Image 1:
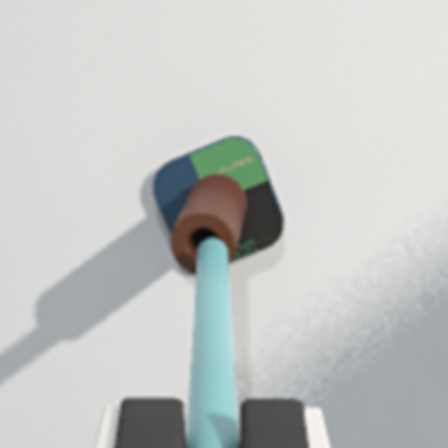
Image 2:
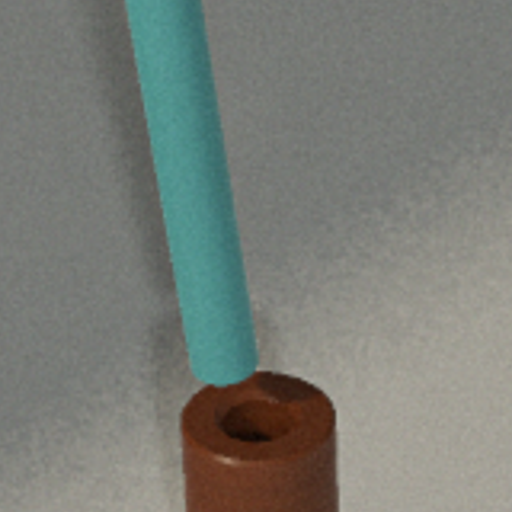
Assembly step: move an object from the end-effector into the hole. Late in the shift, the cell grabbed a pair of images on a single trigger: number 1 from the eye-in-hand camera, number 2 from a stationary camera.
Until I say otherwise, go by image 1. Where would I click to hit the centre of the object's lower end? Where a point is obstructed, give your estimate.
[212, 253]

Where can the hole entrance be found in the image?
[202, 244]

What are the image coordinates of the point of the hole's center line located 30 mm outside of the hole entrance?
[187, 285]

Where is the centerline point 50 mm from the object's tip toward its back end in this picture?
[212, 312]

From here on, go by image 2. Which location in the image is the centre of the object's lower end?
[225, 361]

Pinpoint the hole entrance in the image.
[258, 415]

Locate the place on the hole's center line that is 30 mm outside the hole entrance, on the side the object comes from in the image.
[246, 152]

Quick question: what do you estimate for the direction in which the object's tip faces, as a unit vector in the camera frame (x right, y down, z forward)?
[0.12, 0.75, 0.65]

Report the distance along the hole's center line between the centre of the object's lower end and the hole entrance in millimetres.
7 mm

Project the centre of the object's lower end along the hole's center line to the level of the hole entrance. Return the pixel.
[228, 417]

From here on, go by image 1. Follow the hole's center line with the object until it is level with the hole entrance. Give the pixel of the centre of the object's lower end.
[215, 245]

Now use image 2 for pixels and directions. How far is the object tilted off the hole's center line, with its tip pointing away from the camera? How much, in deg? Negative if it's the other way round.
5

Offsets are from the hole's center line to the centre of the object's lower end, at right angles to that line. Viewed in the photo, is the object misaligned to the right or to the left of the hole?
Left

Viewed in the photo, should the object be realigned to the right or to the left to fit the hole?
Right

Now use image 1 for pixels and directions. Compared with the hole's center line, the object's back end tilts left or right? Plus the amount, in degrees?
Right, 3°

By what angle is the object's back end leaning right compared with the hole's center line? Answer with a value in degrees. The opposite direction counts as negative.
3
